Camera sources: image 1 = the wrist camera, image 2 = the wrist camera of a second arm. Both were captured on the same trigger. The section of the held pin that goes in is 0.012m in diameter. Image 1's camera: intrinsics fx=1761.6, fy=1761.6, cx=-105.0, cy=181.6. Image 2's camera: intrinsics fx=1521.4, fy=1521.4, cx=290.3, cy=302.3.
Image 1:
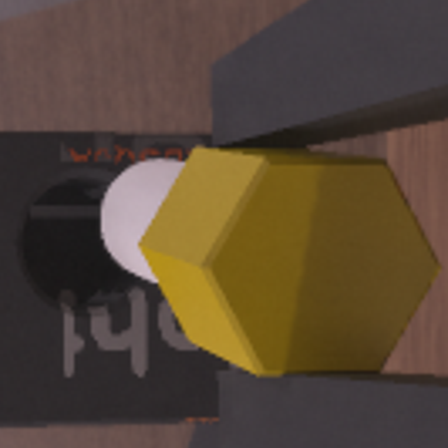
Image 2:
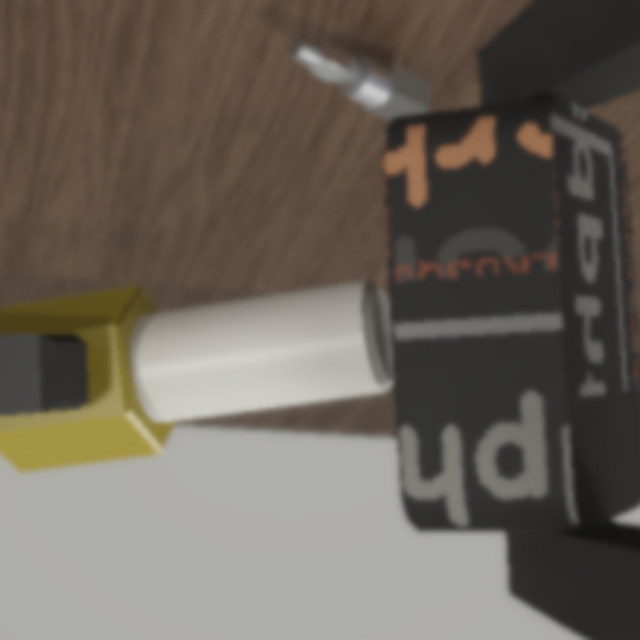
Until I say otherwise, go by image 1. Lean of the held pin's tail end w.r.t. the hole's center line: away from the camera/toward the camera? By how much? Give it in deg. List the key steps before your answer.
Tip at (156, 218)
30 mm back along its center line: (258, 248)
If it were straight, that would be at (287, 197)
The difference has a component of 35.0 px toward the camera
At about 11.11 px/mm, that's 35.0 / 11.11 = 3.2 mm
Its tail end leans asin(3.2 / 30) = 6° that way, so its tip points away from the camera
Final answer: Toward, 6 degrees
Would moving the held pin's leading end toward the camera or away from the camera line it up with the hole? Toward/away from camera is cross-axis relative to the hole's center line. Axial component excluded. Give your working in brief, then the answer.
Image 1: tip at (156, 218), hole at (88, 242)
Image 2: tip at (385, 334), hole at (458, 371)
Let g be the gap along the axis, d the offset away from image 1's camera, and s the offset downward in image 1
s ≈ -1.4 mm
In image 1 it looks 7.1 mm out along the axis: 0.33 g + 0.94 d + 0.01 s = 7.1
In image 2 it looks 7.4 mm out along the axis: 0.95 g - 0.04 d + 0.32 s = 7.4
Solving: g = 8.5 mm, d = 4.6 mm
Final answer: Toward
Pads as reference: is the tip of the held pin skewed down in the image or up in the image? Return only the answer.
Up
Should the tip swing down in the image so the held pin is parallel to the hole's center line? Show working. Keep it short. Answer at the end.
Tip at (156, 218)
30 mm back along its center line: (258, 248)
If it were straight, that would be at (287, 197)
The difference has a component of 45.8 px down in the image
At about 12.03 px/mm, that's 45.8 / 12.03 = 3.8 mm
Its tail end leans asin(3.8 / 30) = 7° that way, so its tip points up in the image
Final answer: Yes
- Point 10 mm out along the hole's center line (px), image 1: (121, 238)
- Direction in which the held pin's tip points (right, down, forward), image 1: [-0.14, -0.06, 0.99]
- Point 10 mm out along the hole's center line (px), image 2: (367, 375)
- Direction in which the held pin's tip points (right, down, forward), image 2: [0.95, -0.15, -0.28]
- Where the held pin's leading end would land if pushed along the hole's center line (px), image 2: (462, 329)
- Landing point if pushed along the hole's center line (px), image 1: (126, 222)
